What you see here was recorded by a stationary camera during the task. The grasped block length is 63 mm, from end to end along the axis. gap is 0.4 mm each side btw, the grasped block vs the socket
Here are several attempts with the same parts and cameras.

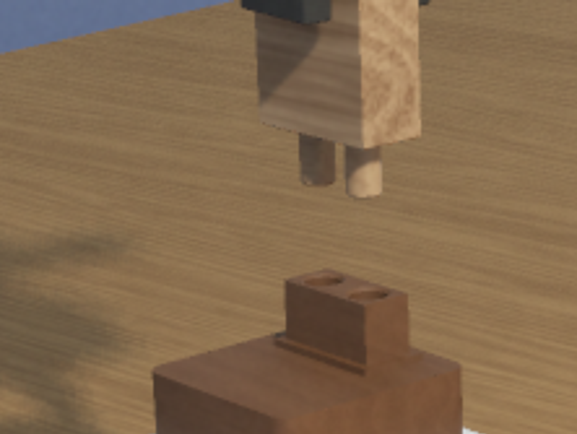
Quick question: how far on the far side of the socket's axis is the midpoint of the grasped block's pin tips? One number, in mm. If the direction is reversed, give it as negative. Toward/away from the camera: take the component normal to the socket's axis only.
-0.2
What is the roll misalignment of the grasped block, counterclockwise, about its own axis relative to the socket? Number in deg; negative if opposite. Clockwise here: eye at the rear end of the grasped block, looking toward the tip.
0
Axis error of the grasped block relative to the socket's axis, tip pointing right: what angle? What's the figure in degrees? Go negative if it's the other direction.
0
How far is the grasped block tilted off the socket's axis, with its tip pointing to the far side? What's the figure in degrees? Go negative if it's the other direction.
0
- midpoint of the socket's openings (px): (345, 286)
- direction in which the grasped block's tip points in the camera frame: [0.03, 0.92, 0.39]

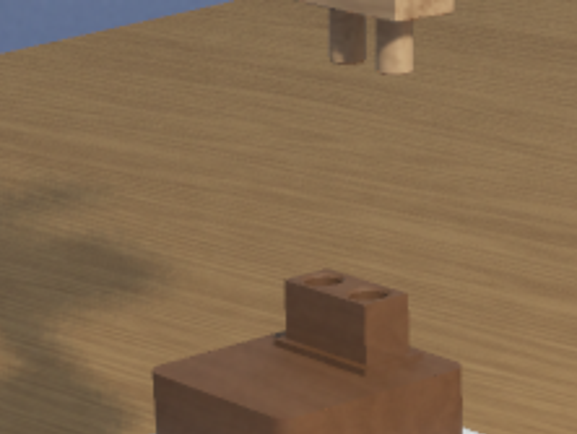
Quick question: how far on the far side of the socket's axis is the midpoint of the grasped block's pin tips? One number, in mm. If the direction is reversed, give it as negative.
-2.1
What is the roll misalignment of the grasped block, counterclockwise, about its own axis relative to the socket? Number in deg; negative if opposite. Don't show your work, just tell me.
0
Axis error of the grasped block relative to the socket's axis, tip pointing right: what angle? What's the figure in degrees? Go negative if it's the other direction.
-1
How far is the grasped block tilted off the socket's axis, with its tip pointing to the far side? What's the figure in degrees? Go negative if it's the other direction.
-1
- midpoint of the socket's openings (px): (345, 286)
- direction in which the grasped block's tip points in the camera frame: [0.01, 0.92, 0.38]

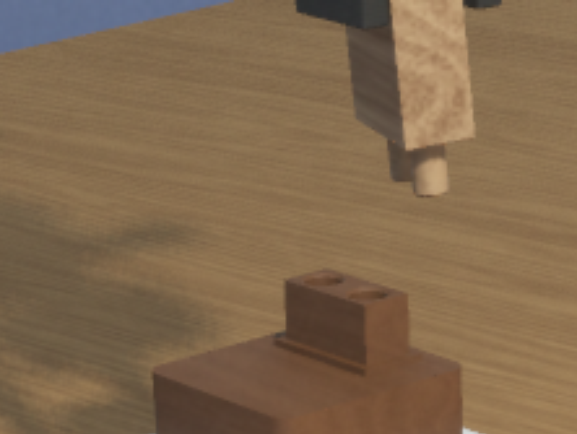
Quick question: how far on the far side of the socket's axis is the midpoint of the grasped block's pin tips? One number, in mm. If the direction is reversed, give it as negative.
14.7
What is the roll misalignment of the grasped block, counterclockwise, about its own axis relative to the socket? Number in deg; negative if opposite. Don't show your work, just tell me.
-22
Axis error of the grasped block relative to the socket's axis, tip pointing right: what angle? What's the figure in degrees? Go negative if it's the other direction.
4
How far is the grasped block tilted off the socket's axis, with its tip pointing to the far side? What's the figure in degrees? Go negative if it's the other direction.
0
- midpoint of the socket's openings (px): (345, 286)
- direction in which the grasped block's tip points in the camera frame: [0.11, 0.91, 0.40]

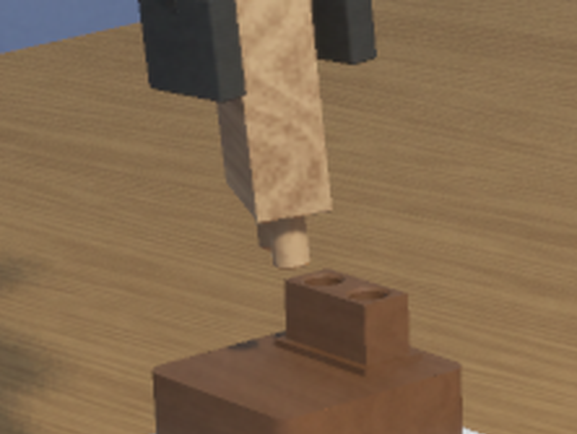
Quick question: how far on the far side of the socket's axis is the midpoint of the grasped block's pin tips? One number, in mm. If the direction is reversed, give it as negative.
-12.7
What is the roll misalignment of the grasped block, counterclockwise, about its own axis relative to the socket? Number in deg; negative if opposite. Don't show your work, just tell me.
-27
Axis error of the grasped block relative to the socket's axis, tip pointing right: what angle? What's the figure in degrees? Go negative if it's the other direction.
4
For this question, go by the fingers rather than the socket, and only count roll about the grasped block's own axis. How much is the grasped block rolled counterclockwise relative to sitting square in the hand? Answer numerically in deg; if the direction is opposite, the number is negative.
-27
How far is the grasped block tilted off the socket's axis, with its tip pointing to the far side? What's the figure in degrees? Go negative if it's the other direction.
1
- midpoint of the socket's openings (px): (345, 286)
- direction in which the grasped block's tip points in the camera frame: [0.10, 0.91, 0.40]

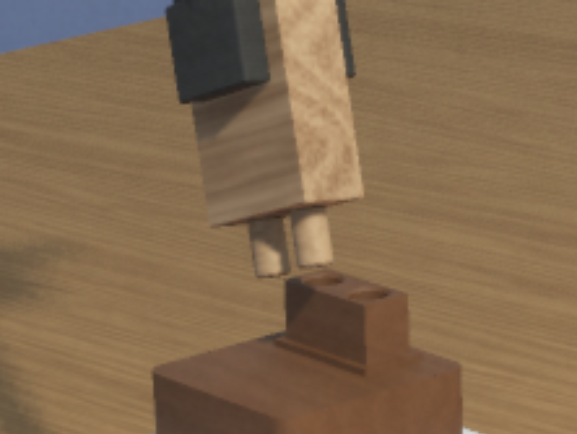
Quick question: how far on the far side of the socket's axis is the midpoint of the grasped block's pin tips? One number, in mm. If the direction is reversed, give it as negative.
-7.2
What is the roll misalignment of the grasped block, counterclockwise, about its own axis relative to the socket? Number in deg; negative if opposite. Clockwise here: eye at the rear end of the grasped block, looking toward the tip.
0
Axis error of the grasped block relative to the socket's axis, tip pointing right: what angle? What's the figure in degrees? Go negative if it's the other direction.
6
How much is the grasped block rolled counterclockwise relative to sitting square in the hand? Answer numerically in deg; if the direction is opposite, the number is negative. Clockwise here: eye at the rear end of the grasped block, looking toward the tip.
0
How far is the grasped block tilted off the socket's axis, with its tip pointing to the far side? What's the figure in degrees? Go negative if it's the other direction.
-19
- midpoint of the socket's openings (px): (345, 286)
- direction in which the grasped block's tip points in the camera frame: [0.15, 0.99, 0.07]

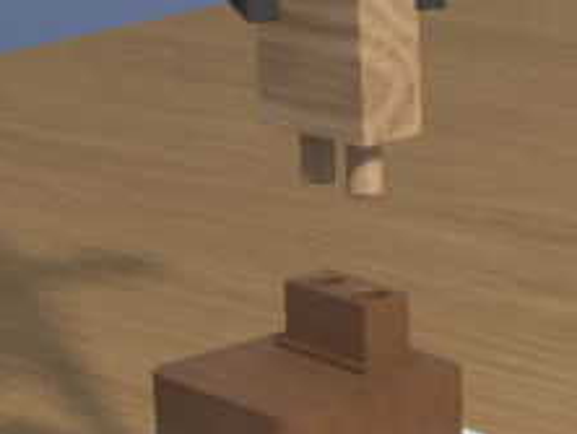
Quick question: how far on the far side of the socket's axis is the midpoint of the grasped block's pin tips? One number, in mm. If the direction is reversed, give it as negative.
0.2
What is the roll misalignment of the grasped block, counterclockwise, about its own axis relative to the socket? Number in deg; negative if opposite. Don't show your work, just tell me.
0
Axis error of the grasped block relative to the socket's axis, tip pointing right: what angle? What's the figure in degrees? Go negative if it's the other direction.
0
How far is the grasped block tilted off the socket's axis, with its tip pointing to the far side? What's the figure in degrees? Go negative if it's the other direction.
0
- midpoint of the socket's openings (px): (345, 286)
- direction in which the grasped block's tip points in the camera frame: [0.04, 0.92, 0.39]
